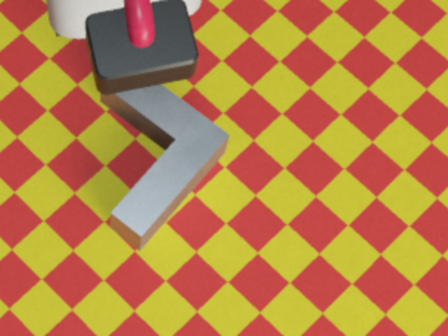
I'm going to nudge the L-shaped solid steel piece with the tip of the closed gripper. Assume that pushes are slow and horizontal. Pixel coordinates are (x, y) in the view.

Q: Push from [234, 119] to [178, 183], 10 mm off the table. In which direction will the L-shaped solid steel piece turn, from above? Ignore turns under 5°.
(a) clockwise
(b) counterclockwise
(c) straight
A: a
